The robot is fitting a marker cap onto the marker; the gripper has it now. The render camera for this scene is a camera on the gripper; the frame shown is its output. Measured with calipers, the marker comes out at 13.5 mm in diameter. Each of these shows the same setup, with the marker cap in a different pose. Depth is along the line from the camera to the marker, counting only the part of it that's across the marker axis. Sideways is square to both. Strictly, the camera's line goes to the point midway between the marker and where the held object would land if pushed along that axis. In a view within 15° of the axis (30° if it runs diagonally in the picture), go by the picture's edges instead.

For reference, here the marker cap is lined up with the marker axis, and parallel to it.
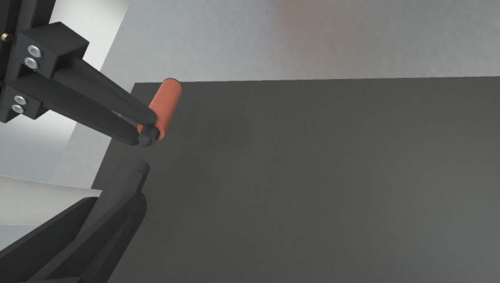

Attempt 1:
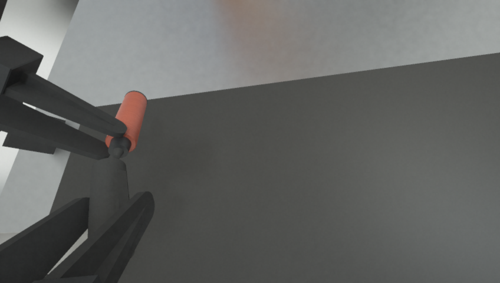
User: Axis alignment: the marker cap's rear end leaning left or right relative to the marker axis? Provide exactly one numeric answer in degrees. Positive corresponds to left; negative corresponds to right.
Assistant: -13
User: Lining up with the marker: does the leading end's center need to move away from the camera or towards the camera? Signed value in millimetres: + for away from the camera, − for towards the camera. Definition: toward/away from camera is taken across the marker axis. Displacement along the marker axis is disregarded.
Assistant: +2
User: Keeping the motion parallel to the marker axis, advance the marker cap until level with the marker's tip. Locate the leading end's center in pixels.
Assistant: (114, 154)

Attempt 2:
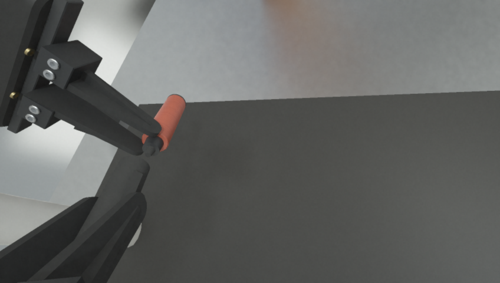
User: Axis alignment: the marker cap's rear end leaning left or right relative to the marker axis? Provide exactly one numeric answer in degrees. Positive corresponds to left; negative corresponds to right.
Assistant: -4
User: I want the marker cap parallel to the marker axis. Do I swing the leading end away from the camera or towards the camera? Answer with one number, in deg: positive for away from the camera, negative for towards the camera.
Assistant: +5
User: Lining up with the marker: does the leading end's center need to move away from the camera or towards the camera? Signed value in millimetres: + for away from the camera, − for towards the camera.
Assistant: +5
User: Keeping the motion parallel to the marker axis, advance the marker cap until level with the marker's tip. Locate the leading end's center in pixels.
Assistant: (144, 148)

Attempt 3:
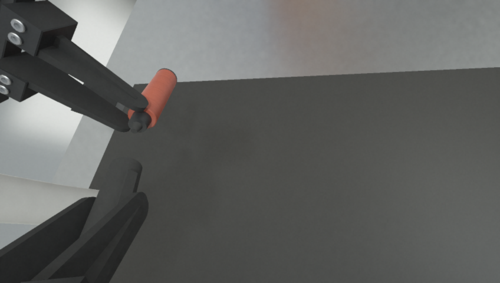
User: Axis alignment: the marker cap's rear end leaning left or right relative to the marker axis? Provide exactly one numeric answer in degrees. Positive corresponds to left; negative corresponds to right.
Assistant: -7
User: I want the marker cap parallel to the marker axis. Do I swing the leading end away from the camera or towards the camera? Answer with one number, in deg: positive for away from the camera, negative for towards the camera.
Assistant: -6
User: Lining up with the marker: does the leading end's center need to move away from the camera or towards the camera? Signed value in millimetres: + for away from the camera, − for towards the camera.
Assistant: -10
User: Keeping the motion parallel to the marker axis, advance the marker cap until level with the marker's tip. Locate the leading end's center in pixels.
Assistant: (139, 144)

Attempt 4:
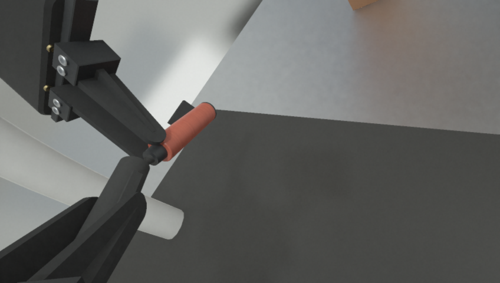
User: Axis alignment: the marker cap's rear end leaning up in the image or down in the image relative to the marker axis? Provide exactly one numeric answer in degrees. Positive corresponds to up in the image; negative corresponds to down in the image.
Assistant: -21
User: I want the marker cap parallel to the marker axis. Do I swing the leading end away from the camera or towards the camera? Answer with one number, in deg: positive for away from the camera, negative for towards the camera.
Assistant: -11
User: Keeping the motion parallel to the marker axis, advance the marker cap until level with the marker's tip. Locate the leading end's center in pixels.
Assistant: (140, 161)

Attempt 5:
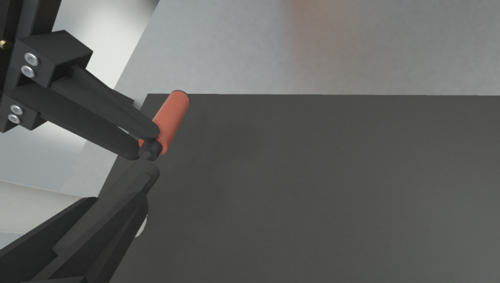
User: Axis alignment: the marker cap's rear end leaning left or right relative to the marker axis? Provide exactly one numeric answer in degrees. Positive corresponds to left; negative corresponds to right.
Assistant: +9
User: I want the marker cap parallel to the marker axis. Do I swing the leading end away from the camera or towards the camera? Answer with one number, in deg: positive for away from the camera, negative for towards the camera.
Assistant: -2
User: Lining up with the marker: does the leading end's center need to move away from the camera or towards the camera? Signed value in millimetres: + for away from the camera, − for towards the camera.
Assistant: -2
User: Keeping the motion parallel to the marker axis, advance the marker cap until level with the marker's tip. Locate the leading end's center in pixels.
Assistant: (148, 166)

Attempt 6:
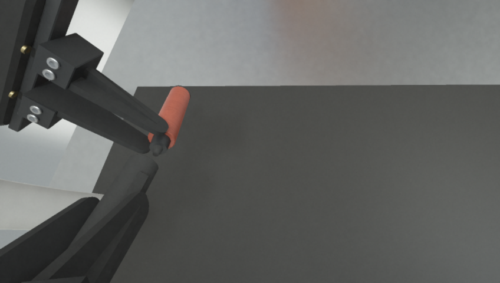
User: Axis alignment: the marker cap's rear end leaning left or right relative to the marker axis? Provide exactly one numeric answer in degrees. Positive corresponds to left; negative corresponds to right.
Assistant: +6
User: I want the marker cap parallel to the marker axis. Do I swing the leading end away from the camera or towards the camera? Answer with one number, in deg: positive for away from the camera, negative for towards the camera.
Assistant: +10
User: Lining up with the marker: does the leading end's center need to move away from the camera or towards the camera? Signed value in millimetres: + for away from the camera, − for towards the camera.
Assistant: +6
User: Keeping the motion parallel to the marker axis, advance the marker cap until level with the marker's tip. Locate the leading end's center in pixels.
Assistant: (151, 147)
